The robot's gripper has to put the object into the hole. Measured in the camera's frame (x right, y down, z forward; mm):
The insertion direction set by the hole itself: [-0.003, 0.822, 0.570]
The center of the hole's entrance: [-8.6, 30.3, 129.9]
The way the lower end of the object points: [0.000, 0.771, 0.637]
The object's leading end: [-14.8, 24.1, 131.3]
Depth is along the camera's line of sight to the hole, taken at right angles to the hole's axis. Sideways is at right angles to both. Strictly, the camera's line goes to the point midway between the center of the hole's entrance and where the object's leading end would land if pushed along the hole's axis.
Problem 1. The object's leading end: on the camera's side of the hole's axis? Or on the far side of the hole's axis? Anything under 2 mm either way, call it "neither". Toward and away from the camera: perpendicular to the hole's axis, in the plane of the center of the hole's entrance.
Far side
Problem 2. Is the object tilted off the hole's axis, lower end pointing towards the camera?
No
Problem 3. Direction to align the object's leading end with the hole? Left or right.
Right
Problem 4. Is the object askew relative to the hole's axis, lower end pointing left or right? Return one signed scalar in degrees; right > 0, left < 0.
1
